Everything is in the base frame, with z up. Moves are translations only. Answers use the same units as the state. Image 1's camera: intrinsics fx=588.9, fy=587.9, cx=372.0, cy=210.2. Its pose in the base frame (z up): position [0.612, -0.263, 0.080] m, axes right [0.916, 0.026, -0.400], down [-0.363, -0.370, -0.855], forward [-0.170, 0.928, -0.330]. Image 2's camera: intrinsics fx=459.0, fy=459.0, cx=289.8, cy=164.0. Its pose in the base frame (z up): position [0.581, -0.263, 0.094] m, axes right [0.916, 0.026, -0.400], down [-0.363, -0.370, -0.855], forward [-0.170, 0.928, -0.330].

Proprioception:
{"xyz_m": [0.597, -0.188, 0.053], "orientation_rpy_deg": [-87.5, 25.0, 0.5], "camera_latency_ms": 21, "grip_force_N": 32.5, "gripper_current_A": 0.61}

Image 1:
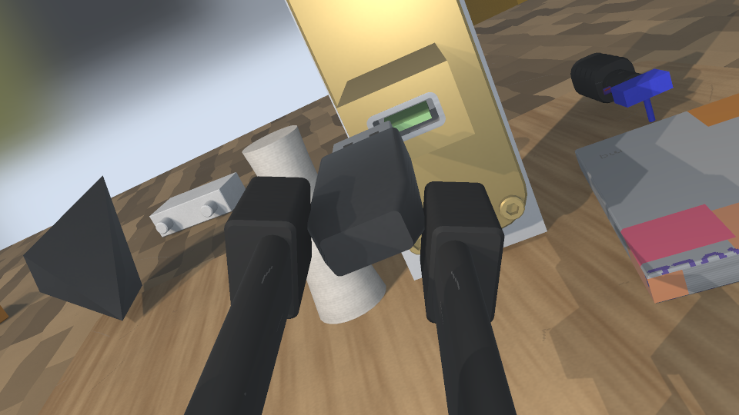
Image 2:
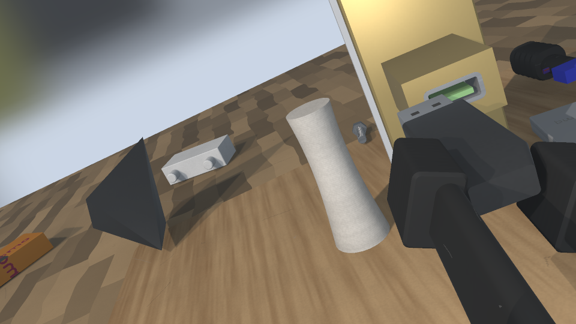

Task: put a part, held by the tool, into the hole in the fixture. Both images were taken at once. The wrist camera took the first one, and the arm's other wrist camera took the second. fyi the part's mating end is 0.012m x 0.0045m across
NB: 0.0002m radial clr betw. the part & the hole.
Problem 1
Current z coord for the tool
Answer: 0.053 m
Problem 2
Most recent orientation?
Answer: [-87.5, 25.0, 0.5]
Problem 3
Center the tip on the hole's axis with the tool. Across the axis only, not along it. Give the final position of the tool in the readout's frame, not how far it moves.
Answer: [0.606, -0.188, 0.054]
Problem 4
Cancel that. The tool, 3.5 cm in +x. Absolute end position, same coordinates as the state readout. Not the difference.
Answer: [0.632, -0.188, 0.053]
